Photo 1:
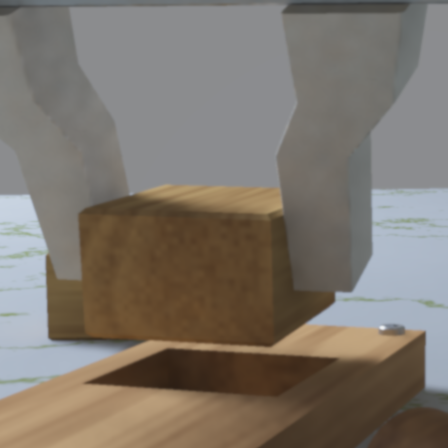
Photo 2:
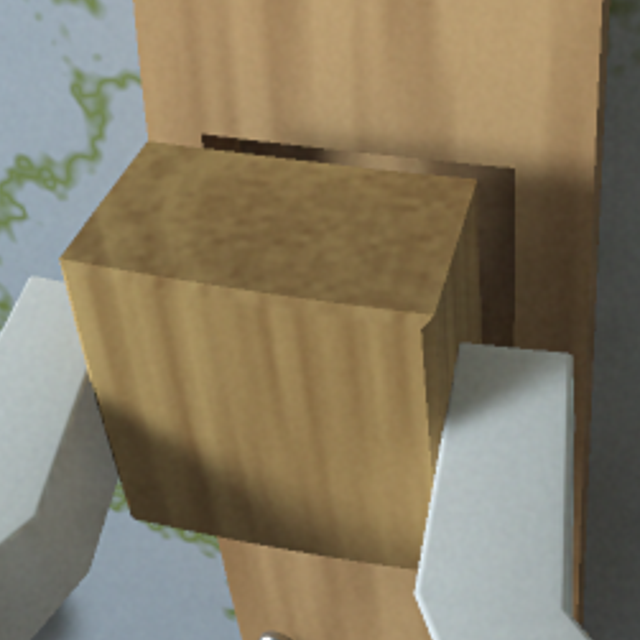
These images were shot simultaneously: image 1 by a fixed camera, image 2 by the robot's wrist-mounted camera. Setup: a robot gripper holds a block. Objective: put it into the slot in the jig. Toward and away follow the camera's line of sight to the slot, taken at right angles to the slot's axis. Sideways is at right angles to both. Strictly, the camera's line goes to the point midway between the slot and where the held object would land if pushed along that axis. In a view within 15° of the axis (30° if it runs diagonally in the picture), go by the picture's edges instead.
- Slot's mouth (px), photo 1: (217, 370)
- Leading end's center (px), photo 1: (216, 321)
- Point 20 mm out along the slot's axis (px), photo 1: (216, 249)
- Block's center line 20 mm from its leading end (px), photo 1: (212, 203)
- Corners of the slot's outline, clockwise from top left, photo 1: (81, 383), (167, 347), (340, 357), (277, 396)
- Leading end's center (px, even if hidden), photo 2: (322, 292)
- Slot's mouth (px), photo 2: (361, 286)
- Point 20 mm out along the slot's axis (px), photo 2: (307, 407)
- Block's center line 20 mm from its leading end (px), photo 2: (261, 432)
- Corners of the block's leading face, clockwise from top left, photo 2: (160, 145), (469, 181), (477, 420), (203, 380)
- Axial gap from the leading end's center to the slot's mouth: 7.4 mm
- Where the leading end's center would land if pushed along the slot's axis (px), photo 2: (342, 252)
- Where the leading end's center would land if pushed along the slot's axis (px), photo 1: (217, 364)
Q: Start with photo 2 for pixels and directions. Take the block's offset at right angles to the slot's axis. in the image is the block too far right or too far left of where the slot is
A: too far left
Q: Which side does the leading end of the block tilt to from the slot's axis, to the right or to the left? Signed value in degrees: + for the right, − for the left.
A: -1
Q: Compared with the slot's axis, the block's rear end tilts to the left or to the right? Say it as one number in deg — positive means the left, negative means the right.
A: -1
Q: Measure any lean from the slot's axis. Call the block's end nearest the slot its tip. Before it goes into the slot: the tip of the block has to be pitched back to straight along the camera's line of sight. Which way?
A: Away from the lens
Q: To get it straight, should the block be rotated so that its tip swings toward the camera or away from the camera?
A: Away from the camera
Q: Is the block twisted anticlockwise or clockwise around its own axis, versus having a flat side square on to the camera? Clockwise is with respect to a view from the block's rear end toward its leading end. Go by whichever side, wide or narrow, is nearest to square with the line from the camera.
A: Anticlockwise
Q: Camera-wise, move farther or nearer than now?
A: Farther
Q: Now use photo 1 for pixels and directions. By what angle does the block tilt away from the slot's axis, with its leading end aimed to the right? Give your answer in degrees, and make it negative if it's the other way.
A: 1
